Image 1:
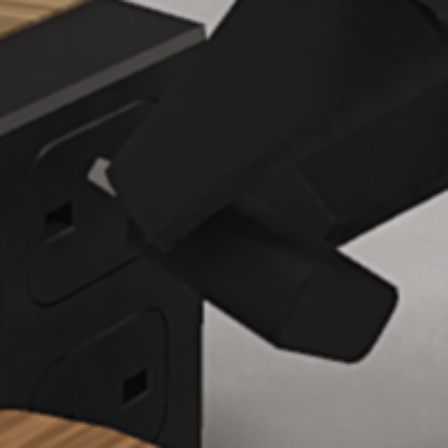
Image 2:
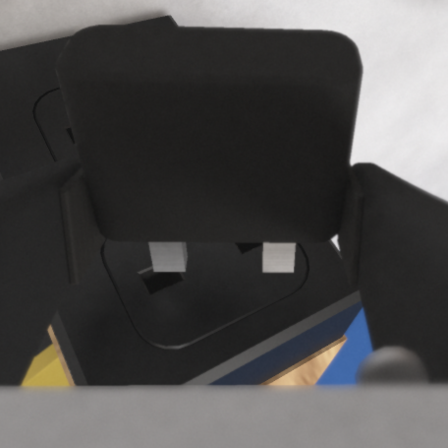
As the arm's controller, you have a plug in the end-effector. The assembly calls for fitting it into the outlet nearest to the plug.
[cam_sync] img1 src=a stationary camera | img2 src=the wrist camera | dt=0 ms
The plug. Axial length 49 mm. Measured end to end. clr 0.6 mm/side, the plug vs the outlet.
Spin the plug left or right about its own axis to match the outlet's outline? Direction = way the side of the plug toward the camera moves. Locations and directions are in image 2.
Right
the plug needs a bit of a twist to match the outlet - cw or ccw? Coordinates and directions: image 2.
ccw
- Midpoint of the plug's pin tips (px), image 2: [224, 266]
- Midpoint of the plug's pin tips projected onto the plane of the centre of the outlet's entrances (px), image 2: [222, 280]
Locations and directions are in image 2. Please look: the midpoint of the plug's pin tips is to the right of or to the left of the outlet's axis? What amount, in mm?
Right, 3.9 mm
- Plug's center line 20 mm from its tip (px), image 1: [210, 233]
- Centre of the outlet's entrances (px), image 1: [99, 201]
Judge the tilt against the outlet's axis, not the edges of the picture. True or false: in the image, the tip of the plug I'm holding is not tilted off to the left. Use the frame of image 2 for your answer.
True
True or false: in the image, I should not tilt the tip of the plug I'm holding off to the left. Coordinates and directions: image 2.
False
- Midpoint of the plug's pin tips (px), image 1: [126, 178]
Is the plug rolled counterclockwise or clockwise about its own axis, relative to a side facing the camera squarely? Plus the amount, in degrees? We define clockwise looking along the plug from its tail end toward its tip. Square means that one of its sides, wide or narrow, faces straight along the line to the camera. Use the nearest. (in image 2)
Clockwise, 6 degrees
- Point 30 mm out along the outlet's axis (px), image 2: [219, 173]
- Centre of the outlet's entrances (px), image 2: [208, 255]
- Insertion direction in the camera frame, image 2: [-0.18, 0.59, 0.78]
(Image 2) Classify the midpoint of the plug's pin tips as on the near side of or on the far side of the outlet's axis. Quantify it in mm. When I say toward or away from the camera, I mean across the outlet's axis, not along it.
Near side, 5.4 mm
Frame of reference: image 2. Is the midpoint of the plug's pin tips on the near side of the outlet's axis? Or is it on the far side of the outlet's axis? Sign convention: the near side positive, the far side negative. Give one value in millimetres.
5.4
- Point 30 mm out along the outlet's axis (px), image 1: [228, 249]
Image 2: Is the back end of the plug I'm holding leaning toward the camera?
No.
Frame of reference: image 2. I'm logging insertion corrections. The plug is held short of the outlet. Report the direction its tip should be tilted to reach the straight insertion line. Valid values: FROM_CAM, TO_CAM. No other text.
FROM_CAM
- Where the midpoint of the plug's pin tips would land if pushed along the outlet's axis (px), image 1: [99, 168]
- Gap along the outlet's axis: 6.4 mm
